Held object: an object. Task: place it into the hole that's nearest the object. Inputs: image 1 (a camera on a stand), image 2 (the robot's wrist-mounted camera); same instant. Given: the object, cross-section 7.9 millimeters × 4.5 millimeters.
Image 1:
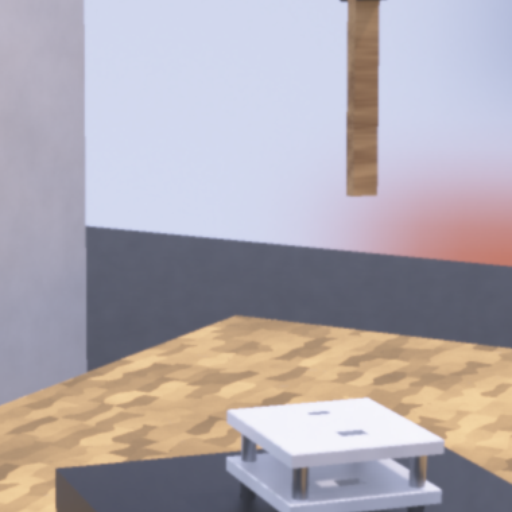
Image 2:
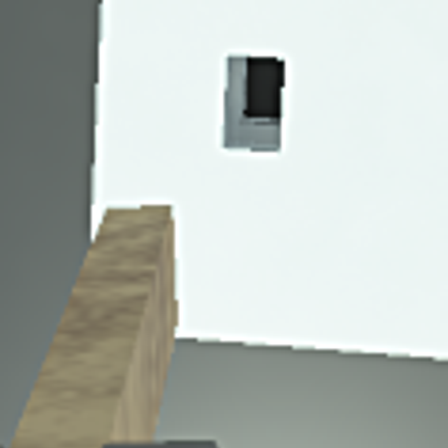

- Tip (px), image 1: (361, 195)
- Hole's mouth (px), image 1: (351, 433)
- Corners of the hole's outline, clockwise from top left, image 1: (334, 431), (361, 429), (369, 434), (342, 436)
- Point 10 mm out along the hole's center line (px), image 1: (353, 401)
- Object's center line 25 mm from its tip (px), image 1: (362, 108)
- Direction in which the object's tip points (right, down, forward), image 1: [0.02, 0.98, 0.19]
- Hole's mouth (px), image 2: (253, 103)
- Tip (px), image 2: (142, 264)
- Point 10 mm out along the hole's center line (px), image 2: (242, 120)
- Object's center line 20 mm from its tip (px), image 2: (120, 339)
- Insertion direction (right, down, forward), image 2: [0.08, -0.18, 0.98]
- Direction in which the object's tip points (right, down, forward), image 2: [0.00, -0.19, 0.98]
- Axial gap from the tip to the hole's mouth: 71.9 mm
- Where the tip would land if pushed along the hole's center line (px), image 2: (251, 104)
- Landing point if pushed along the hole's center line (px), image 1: (352, 433)
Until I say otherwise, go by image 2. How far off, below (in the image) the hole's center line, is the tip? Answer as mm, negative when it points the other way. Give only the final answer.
0.1
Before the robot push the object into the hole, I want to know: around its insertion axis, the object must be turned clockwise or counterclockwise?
Clockwise
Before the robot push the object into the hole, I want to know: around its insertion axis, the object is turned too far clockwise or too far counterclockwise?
Too far counterclockwise
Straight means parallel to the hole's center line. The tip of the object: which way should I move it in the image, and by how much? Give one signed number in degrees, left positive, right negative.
-4.5°
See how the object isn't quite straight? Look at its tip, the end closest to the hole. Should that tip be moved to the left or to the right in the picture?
Right
